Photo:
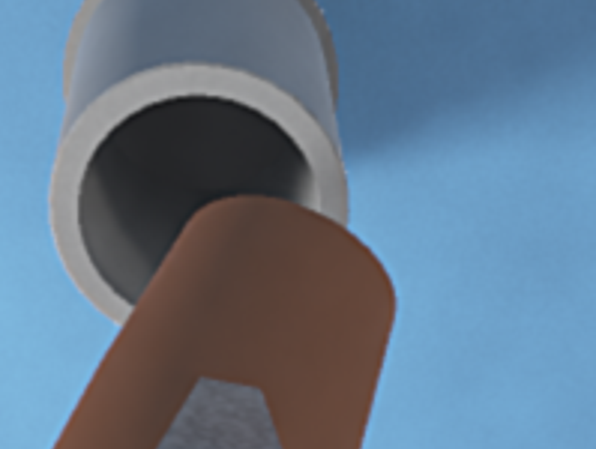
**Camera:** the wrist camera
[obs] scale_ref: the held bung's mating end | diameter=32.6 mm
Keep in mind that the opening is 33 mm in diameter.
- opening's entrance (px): (199, 218)
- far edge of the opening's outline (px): (206, 326)
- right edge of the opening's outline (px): (320, 212)
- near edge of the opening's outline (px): (191, 94)
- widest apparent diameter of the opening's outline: 243 px
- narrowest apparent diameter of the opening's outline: 230 px
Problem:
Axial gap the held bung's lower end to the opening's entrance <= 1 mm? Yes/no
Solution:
no
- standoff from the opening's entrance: 19.6 mm
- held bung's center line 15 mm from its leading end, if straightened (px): (293, 344)
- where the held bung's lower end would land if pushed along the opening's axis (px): (281, 211)
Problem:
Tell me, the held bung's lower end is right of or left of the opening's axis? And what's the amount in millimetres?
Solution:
right, 11.1 mm
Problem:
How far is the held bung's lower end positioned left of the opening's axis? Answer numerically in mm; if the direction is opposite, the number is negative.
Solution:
-11.1
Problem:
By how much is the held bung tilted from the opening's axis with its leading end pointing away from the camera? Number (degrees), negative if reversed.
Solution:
-23
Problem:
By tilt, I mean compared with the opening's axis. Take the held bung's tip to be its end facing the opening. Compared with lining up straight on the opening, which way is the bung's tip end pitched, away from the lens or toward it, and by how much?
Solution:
Toward the lens, 23°
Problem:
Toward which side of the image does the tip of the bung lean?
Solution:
Right
